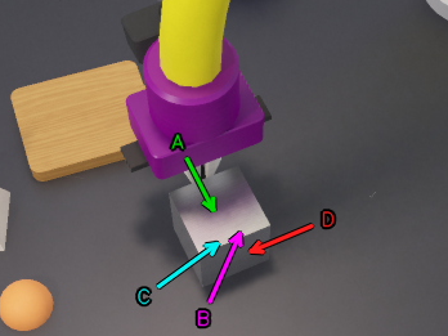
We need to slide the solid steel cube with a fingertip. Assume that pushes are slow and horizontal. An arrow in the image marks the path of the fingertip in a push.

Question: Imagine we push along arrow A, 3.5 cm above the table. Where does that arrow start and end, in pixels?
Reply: From (186, 158) to (213, 209)

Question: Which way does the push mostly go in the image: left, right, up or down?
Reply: down

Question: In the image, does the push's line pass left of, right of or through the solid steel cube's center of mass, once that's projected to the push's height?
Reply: Through it

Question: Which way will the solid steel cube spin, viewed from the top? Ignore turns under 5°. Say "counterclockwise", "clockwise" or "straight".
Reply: straight
